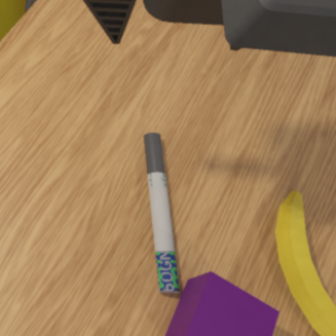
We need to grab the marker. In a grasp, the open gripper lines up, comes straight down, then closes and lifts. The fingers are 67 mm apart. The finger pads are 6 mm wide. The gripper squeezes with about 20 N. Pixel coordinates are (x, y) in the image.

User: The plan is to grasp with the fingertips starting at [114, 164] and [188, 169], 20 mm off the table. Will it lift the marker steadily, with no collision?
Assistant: No.
